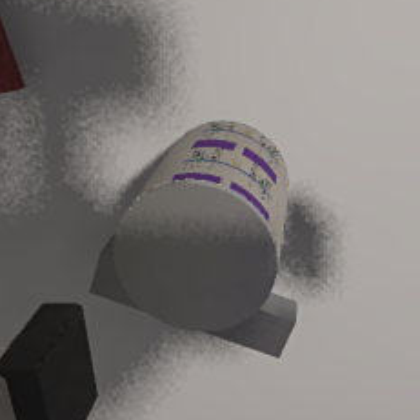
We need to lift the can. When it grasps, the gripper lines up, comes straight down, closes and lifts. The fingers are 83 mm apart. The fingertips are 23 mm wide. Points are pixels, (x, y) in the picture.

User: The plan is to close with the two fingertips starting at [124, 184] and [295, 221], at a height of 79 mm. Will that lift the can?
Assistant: Yes.
